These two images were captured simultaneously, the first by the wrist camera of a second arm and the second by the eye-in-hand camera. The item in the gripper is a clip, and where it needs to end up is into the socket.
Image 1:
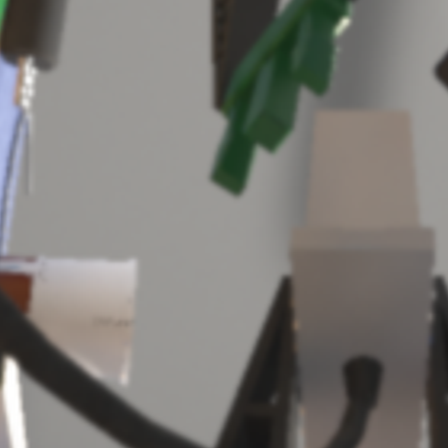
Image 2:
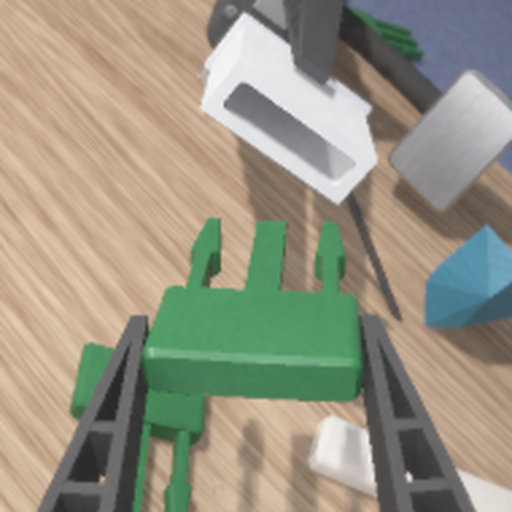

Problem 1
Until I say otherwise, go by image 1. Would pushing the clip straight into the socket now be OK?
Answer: Not yet. Tilt the clip's back end 4.5 deg toward the camera, pivoting on its tip. Roll it 37.6 deg clockwise, as seen from its back end. Move the clip 17 mm right and 6 mm away from the camera. Then guide it straight in.
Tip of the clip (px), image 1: [267, 133]
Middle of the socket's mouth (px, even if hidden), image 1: [362, 214]
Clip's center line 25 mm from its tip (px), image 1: [280, 76]
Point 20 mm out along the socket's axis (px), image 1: [362, 148]
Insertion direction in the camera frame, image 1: [0.00, 0.48, -0.88]
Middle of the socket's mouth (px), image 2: [290, 135]
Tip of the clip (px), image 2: [271, 232]
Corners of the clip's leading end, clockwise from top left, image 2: [206, 217], [337, 221], [336, 247], [207, 243]
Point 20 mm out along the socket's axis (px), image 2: [292, 175]
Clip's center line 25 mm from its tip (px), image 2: [262, 295]
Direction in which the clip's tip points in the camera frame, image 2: [0.10, -0.37, 0.92]
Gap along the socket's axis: 13 mm
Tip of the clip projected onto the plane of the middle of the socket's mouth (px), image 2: [272, 204]
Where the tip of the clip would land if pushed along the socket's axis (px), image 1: [260, 176]

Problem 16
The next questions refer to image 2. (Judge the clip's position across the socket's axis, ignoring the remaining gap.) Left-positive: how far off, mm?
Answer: 4 mm
